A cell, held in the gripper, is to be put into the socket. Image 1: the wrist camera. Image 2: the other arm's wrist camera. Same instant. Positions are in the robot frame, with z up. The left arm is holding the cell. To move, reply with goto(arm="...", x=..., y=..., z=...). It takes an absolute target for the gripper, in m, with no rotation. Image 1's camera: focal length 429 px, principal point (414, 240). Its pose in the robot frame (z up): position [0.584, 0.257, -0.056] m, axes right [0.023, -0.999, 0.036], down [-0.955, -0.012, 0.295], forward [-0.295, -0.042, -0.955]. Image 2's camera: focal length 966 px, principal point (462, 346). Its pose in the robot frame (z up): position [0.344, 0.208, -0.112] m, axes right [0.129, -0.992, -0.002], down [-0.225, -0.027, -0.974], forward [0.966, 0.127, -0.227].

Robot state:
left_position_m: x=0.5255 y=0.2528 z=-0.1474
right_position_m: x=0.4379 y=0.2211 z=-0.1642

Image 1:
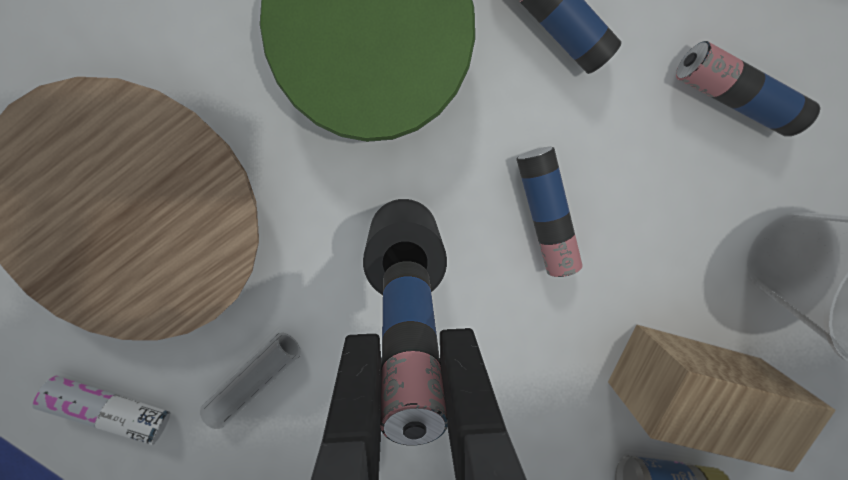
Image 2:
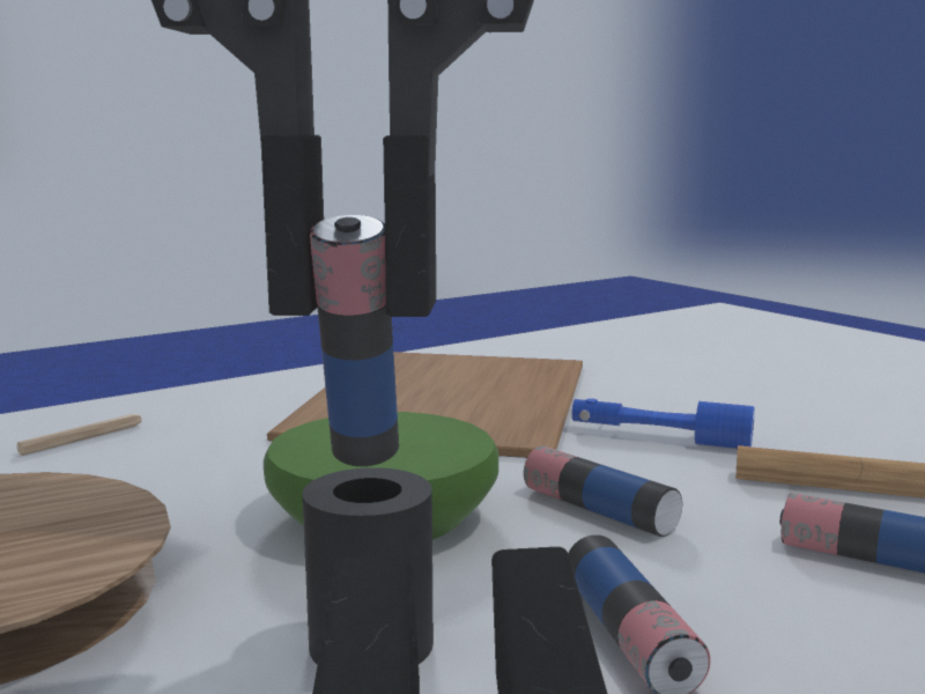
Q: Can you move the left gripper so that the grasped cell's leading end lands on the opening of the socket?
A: goto(arm="left", x=0.5272, y=0.2530, z=-0.1575)

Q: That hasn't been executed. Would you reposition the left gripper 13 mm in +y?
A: goto(arm="left", x=0.5255, y=0.2658, z=-0.1474)
